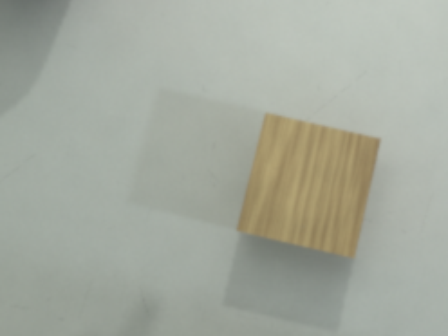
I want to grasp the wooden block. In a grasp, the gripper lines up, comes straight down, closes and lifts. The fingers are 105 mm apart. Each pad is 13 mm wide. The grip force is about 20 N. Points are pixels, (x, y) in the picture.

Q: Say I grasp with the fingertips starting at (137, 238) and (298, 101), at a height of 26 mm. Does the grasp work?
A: No.
